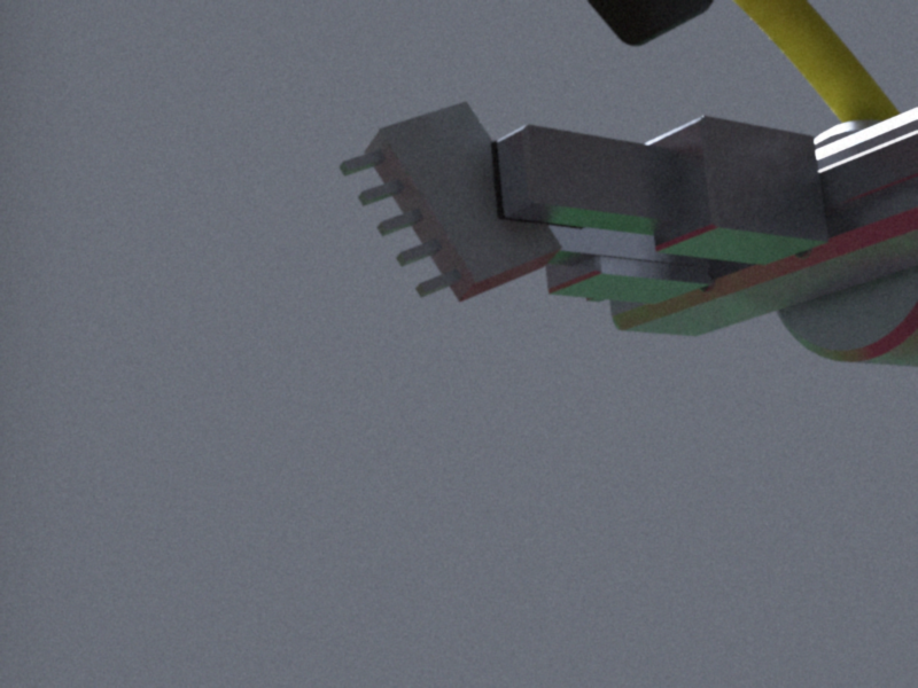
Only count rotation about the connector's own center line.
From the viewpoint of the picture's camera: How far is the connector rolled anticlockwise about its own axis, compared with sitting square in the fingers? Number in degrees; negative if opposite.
15.8
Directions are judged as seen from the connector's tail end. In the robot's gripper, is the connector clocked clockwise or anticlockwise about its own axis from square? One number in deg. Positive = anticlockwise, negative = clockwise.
-15.8
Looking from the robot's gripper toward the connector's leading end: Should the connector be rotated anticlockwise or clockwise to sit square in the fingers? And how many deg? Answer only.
Anticlockwise, 15.8°
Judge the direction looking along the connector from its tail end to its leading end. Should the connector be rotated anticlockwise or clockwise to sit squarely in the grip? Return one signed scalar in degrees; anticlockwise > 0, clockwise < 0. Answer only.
15.8
